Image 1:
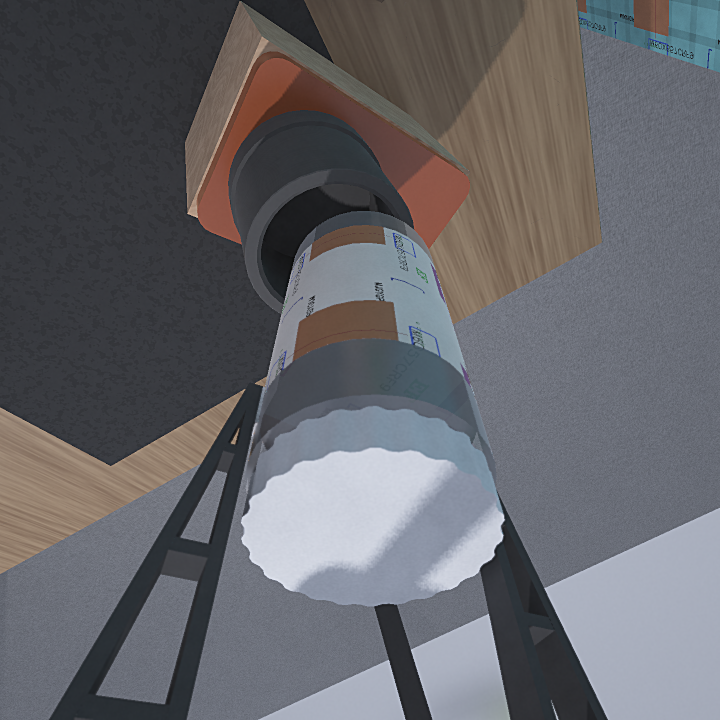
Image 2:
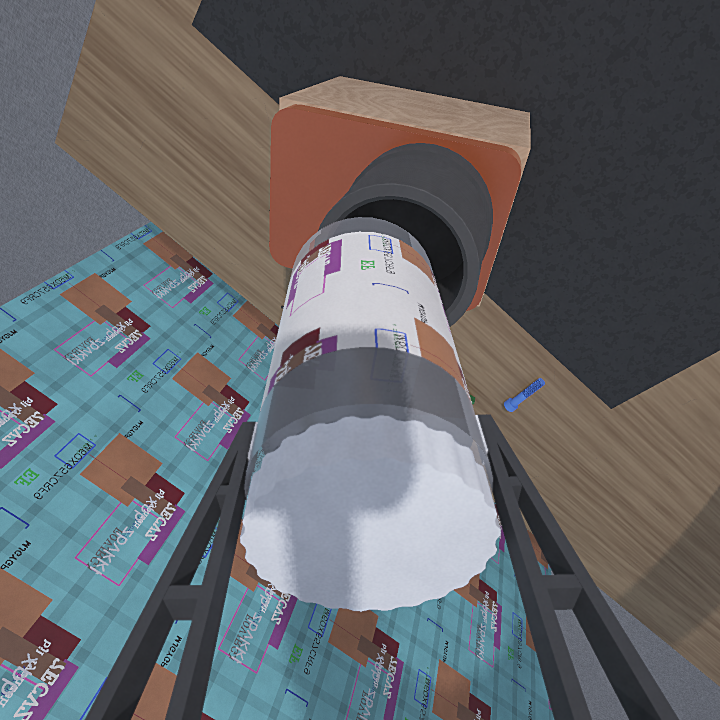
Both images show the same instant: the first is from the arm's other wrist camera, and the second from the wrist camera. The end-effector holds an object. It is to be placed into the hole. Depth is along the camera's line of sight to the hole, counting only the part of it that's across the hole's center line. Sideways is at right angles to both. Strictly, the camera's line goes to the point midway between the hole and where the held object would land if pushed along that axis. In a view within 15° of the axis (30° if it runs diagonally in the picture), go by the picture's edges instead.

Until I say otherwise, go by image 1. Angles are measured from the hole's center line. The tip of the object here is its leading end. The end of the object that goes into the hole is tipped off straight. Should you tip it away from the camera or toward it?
toward

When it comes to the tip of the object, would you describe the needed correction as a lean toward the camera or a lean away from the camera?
Toward

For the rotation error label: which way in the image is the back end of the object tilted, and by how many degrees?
Left, 11°

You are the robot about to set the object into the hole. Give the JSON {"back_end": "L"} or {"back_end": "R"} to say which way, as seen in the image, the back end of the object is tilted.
{"back_end": "L"}

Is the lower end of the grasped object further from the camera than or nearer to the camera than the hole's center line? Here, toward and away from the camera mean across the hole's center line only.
further

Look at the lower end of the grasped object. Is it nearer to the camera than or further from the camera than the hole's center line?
further
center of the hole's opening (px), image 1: (333, 255)
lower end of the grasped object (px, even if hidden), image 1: (363, 278)
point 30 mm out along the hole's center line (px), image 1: (349, 292)
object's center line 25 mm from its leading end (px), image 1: (364, 307)
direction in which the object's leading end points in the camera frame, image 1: [-0.01, -0.59, 0.81]
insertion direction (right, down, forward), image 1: [-0.26, -0.66, 0.70]
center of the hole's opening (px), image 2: (392, 270)
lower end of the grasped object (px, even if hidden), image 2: (362, 284)
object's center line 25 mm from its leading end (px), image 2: (363, 313)
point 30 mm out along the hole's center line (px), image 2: (377, 300)
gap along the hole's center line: 0.0163 m
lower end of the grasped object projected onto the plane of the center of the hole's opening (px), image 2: (371, 269)
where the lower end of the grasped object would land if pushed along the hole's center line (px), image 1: (353, 259)

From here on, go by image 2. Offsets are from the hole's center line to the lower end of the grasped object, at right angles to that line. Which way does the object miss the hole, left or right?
left
